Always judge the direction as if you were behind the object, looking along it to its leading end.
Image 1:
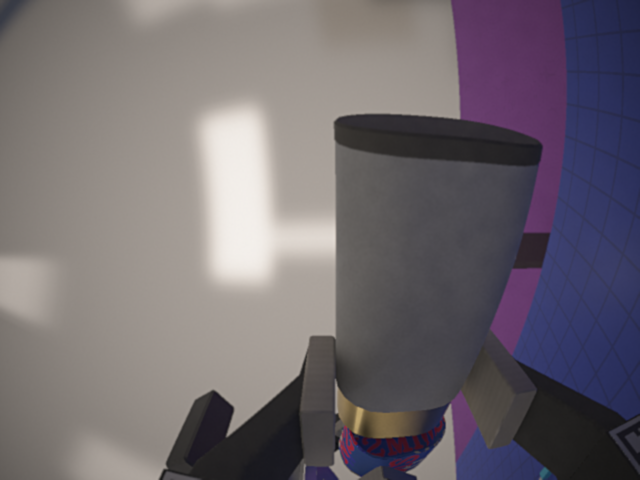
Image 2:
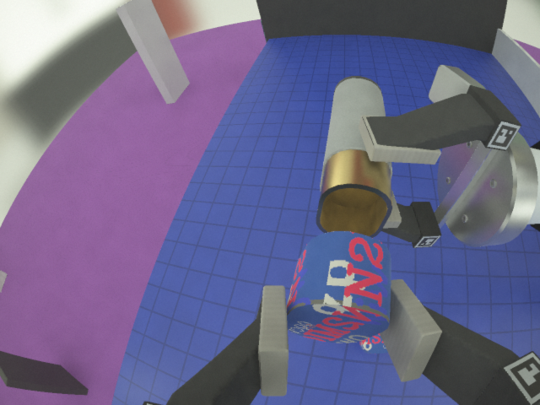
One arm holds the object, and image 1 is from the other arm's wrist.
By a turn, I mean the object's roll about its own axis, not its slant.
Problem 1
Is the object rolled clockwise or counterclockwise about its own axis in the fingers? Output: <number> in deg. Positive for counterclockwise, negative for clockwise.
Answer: -12

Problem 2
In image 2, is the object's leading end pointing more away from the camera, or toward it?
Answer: away
